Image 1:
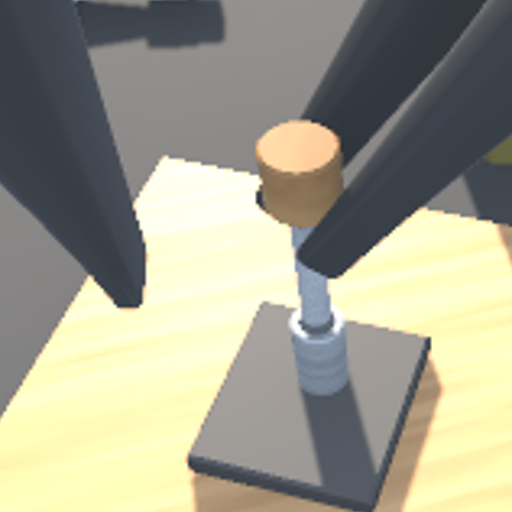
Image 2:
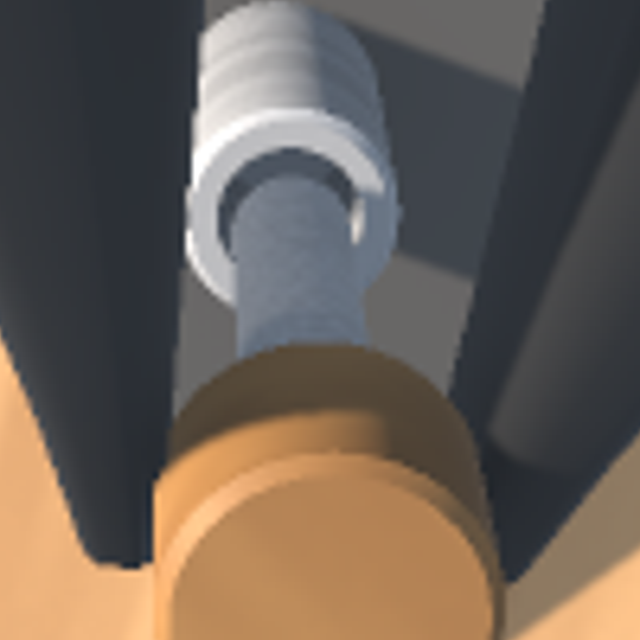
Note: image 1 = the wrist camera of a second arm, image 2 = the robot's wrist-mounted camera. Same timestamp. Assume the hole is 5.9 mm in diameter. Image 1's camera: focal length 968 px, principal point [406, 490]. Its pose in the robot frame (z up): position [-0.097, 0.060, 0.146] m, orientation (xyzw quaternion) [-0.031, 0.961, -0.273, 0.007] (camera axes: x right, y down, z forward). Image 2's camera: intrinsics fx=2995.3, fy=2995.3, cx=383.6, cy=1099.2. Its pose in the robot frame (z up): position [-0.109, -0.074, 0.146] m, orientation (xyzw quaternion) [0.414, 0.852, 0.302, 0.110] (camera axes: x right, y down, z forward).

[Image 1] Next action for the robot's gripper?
It's lined up and straight, so guide it straight in.
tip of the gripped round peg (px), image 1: [316, 314]
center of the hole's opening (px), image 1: [317, 321]
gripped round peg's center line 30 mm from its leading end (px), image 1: [299, 159]
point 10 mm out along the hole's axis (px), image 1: [312, 276]
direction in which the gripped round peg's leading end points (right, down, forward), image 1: [0.00, 0.53, 0.85]
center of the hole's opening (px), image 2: [289, 220]
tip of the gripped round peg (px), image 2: [291, 235]
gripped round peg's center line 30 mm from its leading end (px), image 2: [327, 593]
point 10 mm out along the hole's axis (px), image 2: [300, 320]
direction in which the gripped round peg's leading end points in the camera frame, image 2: [-0.06, -0.61, 0.79]
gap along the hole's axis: 2 mm
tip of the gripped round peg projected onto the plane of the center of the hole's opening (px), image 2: [289, 220]
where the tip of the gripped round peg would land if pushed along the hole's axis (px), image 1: [317, 321]
